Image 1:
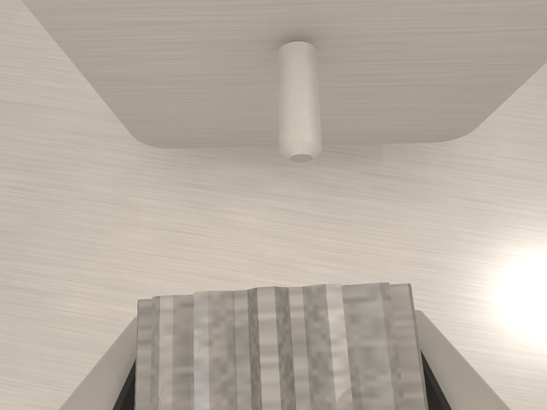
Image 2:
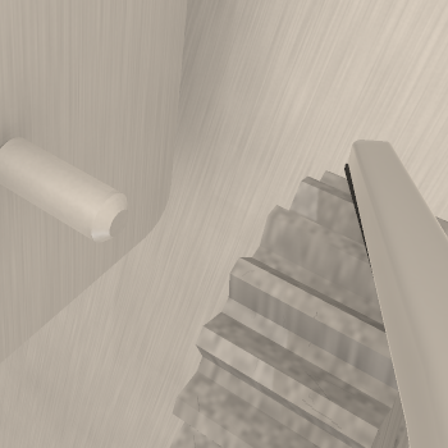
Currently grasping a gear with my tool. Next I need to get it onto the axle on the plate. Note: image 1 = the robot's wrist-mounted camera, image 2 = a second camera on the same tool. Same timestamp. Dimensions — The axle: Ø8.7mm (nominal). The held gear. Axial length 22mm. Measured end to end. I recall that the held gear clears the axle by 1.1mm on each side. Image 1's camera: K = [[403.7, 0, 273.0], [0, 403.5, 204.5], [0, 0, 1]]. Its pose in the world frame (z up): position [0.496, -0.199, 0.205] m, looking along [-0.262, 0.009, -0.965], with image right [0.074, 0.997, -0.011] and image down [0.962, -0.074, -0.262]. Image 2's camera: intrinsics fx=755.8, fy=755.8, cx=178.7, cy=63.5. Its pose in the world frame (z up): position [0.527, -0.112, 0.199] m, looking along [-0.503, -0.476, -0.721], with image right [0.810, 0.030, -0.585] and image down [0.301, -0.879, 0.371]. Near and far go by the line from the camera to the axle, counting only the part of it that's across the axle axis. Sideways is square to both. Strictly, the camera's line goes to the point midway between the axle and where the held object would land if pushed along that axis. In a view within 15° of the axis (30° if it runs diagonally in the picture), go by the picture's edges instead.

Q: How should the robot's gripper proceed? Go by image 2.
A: Shift the gear 2.4 mm toward the top of the picture and 5.5 mm nearer to the camera. Then slide it straight on.
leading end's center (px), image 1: [275, 294]
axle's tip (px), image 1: [300, 158]
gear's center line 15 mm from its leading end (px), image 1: [280, 379]
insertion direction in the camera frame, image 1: [-0.02, -0.96, 0.26]
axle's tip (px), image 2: [119, 223]
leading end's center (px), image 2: [266, 328]
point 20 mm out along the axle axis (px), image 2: [224, 284]
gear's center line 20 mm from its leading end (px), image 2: [394, 400]
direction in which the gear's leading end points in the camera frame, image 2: [-0.81, -0.31, 0.49]
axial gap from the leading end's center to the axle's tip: 27.0 mm
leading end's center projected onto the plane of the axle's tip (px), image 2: [124, 244]
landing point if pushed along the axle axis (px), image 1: [272, 162]
